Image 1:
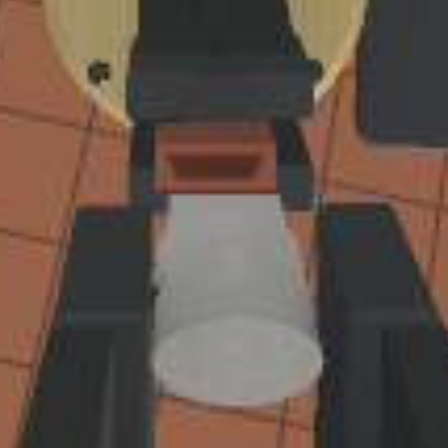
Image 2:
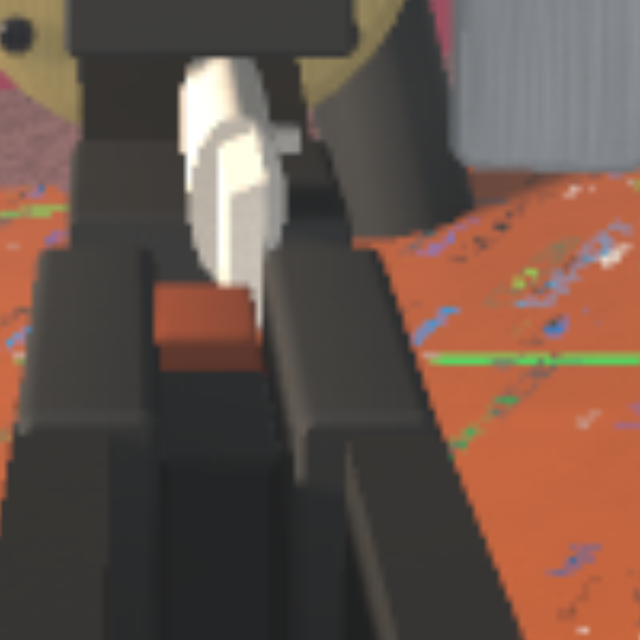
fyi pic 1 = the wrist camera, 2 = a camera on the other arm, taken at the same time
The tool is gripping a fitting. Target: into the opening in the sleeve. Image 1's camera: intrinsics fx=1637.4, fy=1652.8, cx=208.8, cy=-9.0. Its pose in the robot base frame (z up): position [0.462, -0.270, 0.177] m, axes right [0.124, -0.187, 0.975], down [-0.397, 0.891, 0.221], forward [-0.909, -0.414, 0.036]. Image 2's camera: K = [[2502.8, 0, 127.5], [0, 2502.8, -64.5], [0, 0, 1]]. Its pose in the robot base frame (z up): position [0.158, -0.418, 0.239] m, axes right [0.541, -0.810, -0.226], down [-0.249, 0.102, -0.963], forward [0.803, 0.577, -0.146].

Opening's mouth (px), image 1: (215, 167)
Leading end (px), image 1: (224, 206)
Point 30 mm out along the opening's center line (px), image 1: (221, 246)
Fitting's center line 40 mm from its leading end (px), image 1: (237, 354)
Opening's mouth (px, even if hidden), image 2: (202, 403)
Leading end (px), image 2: (245, 254)
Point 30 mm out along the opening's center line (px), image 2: (190, 254)
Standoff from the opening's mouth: 29.1 mm
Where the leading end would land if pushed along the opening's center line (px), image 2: (267, 399)
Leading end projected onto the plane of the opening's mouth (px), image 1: (217, 136)

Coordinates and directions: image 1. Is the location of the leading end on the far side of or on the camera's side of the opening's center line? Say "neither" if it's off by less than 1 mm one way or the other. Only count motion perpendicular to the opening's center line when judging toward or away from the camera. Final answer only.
Camera's side

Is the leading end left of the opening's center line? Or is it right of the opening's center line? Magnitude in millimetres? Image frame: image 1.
Right, 0.6 mm

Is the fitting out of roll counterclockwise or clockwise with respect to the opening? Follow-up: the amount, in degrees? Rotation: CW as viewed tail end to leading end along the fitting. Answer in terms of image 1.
0 degrees

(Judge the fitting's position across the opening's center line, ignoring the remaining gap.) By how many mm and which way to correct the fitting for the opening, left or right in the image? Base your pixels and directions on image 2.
3.9 mm left

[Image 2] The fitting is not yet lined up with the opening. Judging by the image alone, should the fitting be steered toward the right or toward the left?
Toward the left
